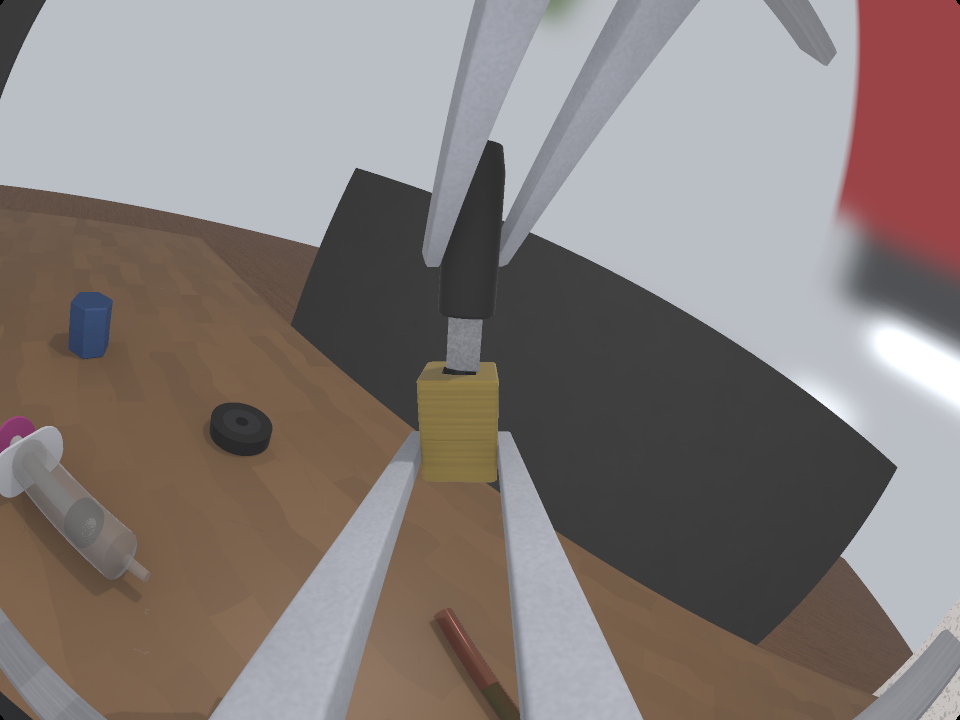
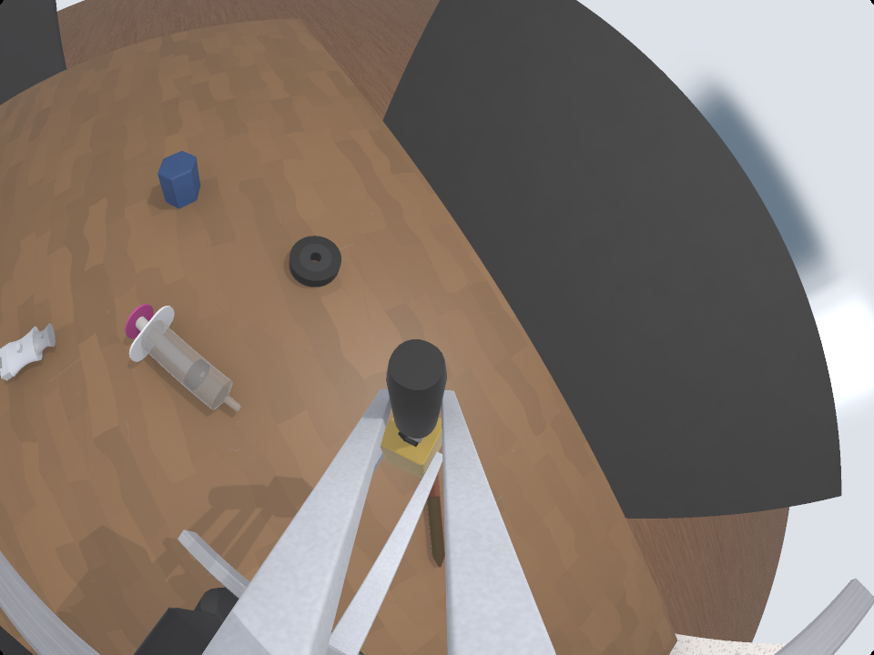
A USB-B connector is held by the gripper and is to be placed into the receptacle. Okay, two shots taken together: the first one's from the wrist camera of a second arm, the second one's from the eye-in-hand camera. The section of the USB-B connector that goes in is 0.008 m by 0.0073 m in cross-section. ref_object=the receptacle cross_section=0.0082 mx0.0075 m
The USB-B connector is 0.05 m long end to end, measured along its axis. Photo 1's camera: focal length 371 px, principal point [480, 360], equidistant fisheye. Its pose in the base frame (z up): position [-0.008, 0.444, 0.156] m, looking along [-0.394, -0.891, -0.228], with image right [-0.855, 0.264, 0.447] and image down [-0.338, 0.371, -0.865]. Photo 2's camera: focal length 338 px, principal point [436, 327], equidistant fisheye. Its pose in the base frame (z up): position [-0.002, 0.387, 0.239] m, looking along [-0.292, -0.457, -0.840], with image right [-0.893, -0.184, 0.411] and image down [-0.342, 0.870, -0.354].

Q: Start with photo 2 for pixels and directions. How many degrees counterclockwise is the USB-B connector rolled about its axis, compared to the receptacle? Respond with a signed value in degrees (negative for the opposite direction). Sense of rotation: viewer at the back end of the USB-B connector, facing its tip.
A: 0
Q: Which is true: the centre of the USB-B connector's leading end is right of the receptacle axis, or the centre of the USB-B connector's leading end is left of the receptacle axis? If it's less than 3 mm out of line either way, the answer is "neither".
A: neither
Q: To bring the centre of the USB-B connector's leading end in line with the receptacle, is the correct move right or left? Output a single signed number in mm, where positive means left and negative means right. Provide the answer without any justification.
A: 1
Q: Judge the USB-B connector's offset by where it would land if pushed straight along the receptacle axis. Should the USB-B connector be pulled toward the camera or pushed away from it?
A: pulled
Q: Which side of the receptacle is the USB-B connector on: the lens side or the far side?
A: the far side
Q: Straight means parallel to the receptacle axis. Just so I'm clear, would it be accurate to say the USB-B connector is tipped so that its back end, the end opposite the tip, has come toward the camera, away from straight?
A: Yes
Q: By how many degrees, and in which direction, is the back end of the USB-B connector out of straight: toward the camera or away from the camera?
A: 5°, toward the camera
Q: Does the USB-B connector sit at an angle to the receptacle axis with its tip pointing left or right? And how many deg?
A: left, 1 degree
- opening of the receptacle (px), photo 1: [459, 370]
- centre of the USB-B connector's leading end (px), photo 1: [463, 365]
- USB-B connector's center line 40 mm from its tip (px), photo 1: [475, 187]
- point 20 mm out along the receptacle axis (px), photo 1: [458, 280]
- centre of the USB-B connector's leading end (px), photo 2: [416, 428]
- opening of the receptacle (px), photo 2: [411, 431]
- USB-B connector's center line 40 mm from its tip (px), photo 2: [416, 382]
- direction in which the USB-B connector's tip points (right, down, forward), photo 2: [-0.06, 0.53, 0.85]
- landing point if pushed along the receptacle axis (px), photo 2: [416, 428]
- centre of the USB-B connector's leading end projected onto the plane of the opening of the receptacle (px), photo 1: [463, 368]
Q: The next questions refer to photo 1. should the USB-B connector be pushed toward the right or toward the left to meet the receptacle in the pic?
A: toward the left
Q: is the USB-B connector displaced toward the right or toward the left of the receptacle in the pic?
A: toward the right
